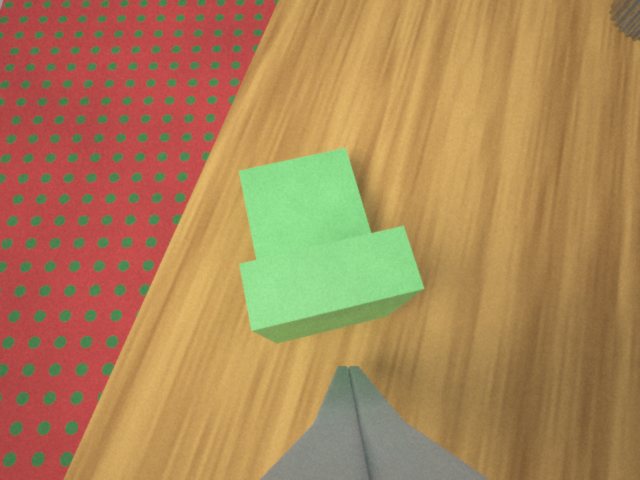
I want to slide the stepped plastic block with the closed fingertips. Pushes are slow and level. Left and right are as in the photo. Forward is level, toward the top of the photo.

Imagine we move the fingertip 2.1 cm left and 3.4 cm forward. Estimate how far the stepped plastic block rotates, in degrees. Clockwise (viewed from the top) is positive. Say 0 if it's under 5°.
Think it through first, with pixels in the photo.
The push goes from (348, 380) to (295, 292).
In the photo, it goes mostly up.
The center of mass is at (318, 260).
The push's line passes left of the center of mass.
Pushing up, left of the center of mass, turns it clockwise.
Answer: 18

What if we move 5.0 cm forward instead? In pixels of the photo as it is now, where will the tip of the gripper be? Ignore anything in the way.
(345, 255)

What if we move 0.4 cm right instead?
(357, 380)
